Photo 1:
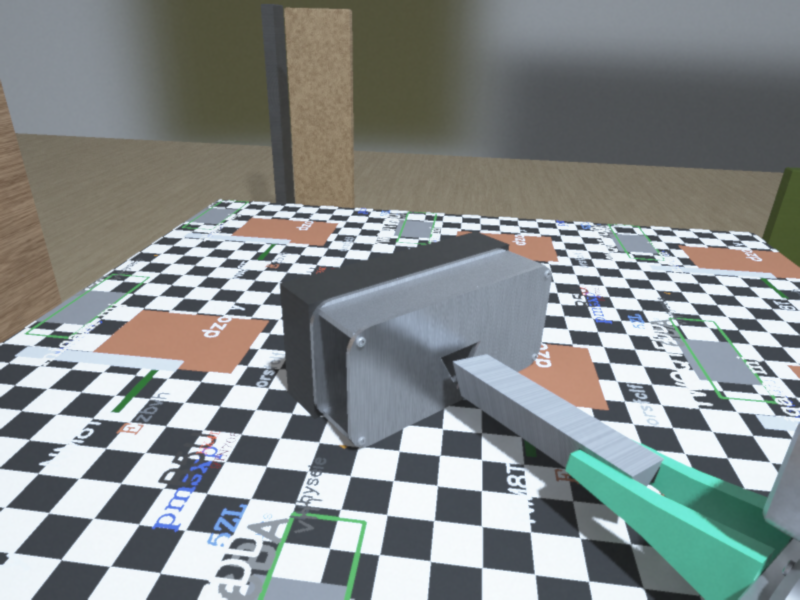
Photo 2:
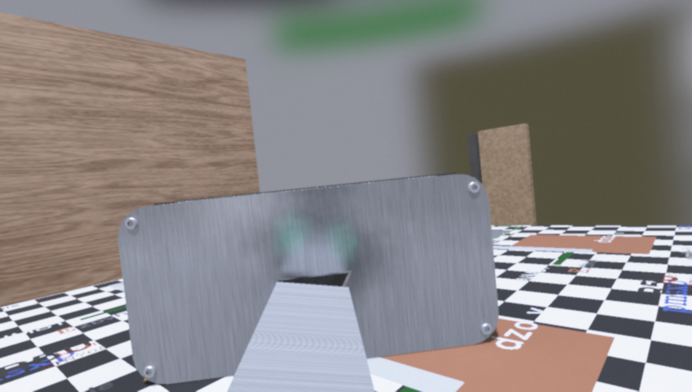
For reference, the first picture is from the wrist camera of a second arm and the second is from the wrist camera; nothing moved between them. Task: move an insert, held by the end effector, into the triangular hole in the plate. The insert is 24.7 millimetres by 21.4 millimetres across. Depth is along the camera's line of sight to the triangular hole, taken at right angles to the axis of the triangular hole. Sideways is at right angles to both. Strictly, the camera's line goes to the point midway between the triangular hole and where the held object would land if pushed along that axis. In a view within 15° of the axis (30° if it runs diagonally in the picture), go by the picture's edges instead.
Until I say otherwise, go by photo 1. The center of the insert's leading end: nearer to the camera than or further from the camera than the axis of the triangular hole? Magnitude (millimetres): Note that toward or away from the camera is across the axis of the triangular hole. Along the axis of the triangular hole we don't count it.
Nearer, 0.8 mm

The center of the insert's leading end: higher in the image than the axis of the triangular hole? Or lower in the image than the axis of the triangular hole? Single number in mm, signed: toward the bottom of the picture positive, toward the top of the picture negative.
1.2

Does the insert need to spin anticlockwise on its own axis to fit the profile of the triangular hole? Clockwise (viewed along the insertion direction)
Yes

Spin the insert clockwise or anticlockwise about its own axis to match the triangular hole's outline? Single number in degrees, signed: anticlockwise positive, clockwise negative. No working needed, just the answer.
11
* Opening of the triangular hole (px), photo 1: [459, 362]
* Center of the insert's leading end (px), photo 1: [467, 370]
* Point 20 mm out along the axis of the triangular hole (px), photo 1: [488, 381]
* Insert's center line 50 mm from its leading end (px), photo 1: [548, 422]
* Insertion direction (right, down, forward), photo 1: [-0.62, -0.36, 0.69]
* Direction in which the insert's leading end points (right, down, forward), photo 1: [-0.62, -0.36, 0.69]
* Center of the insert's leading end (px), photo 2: [311, 305]
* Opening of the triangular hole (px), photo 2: [315, 297]
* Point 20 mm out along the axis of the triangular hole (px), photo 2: [314, 316]
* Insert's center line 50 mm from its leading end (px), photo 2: [304, 378]
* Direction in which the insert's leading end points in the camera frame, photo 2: [-0.06, -0.03, 1.00]
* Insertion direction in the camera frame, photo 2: [-0.06, -0.03, 1.00]
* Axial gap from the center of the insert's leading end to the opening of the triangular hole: 6.9 mm
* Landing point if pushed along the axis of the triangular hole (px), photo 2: [311, 299]
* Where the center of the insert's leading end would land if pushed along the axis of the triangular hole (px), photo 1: [457, 364]

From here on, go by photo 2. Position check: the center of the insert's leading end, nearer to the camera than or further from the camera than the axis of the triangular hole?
Further

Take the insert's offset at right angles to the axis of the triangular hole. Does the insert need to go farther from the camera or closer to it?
Closer to the camera, by 0.6 mm.
